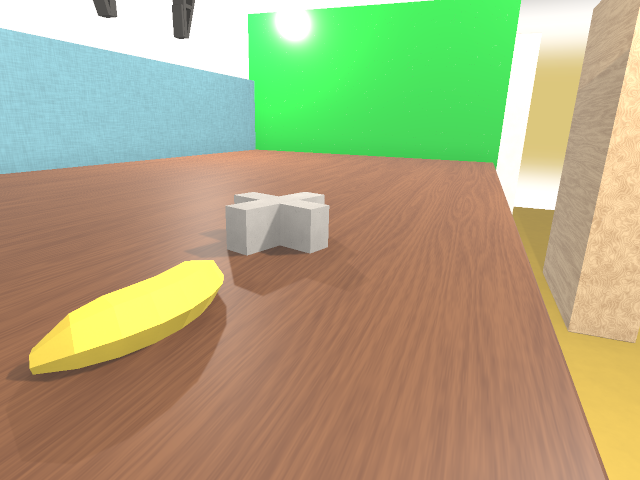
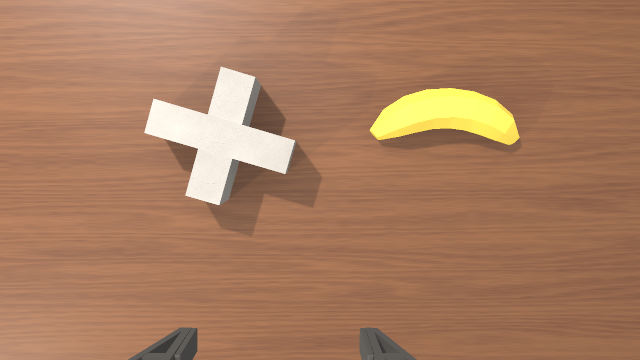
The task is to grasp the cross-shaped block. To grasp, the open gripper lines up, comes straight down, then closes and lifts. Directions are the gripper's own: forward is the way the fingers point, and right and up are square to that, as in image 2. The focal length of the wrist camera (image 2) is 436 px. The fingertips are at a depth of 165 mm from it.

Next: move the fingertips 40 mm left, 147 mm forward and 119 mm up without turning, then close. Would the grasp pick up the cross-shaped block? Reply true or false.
true

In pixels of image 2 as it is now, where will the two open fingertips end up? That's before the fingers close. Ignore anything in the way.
(191, 79) and (279, 80)
